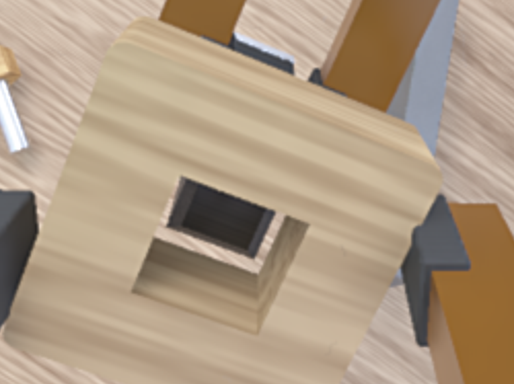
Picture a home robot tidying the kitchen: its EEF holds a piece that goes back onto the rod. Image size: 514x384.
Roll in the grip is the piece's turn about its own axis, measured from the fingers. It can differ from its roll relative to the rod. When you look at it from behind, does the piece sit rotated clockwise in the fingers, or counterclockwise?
clockwise
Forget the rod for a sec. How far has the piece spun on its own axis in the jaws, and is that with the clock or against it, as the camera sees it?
23 degrees with the clock
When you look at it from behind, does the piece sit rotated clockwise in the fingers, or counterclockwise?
clockwise
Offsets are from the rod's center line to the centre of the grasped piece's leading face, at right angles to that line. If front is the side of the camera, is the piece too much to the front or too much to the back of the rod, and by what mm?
Too much to the front, 0.8 mm.
